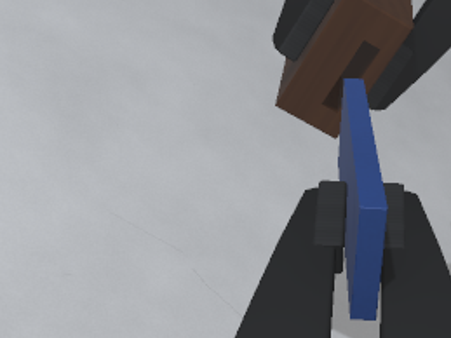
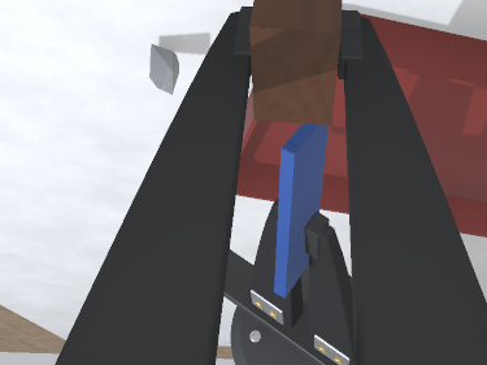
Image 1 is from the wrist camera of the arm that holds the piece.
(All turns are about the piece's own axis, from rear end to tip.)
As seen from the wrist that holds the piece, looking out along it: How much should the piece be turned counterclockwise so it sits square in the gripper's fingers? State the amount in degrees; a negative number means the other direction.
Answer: 2
